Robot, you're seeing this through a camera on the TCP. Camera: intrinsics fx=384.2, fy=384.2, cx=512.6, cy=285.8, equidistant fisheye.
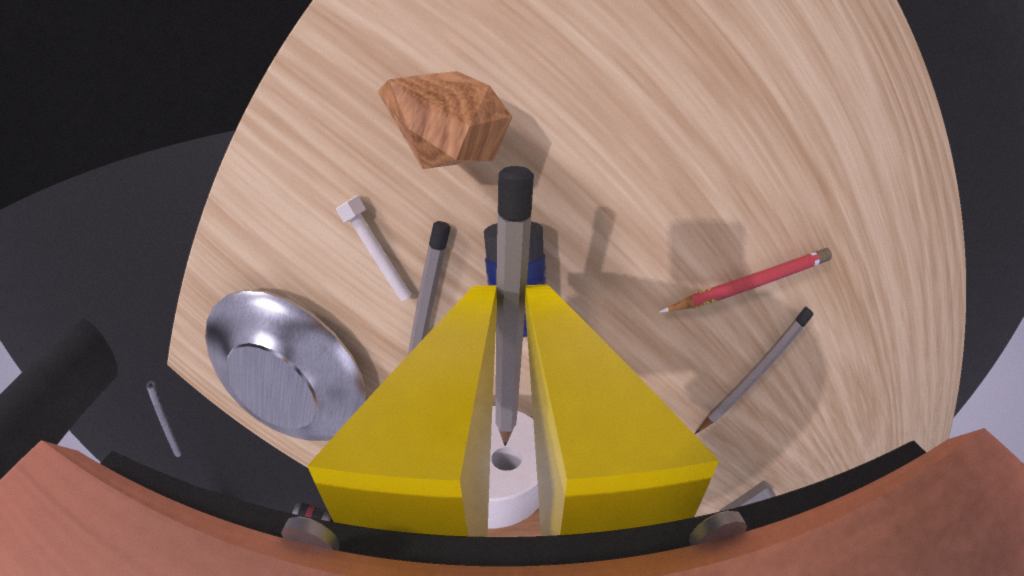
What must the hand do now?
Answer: Tilt the held pencil's tail end 10° further from the camera, pivoting on its leading end. Move the held pencil 6.6 mm further from the camera. Then slide it straight in.
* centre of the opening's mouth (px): (506,458)
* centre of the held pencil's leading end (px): (505,445)
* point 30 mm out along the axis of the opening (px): (506,419)
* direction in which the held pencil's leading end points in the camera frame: [-0.04, 0.81, 0.59]
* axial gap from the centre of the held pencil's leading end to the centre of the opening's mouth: 18.9 mm
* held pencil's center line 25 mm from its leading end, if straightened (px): (505,407)
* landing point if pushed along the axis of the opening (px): (505,468)
